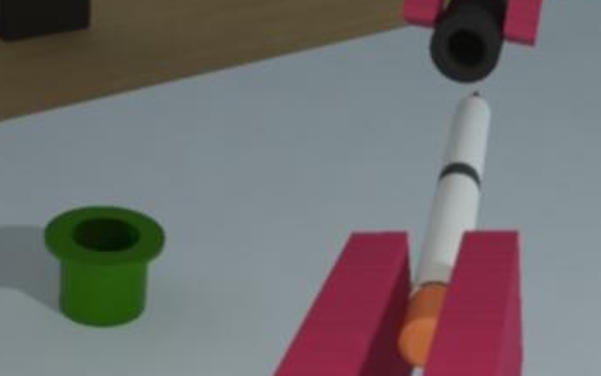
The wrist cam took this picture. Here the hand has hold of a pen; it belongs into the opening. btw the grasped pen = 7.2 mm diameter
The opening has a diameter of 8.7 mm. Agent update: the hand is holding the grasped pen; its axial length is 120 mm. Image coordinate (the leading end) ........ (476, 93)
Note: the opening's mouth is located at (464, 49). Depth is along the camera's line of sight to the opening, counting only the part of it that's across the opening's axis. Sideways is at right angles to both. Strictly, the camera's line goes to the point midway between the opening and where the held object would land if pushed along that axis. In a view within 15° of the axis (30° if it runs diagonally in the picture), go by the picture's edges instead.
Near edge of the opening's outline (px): (470, 31)
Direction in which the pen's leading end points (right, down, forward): [-0.05, -0.39, 0.92]
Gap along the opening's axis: 5 mm
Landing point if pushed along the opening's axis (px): (478, 87)
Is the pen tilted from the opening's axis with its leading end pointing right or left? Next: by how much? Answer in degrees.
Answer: Left, 2°
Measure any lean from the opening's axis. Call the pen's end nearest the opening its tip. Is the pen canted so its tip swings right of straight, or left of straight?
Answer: Left
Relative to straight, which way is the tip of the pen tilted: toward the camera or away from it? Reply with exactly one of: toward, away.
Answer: away
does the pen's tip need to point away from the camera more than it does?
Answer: no
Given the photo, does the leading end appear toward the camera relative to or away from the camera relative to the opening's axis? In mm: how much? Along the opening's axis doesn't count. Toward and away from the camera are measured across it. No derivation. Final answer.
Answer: Away, 7 mm
